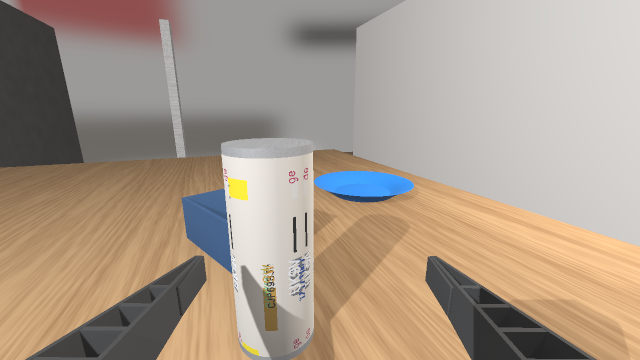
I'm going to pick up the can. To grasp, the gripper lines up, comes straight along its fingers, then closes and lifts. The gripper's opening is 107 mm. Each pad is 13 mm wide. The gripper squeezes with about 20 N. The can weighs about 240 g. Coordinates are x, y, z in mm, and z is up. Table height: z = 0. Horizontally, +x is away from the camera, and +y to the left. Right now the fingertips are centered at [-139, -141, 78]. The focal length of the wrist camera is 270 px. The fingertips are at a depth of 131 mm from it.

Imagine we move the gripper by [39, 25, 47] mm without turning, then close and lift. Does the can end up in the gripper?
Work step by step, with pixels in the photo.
Open fingertips: [180, 158] and [365, 158]
Their height above the table: 126 mm
Way in: clear.
The fingers overlap it by 21 mm from their tips.
Width at the pads: 51 mm
Once gripped, the pads press on it about 15° from head-on.
Weight: about 240 g
Center of mass: [273, 245]
The pads can hold that.
Answer: Yes

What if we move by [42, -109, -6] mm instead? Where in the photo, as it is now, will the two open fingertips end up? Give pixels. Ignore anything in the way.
[403, 238] and [570, 238]

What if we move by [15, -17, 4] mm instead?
[248, 244] and [448, 245]
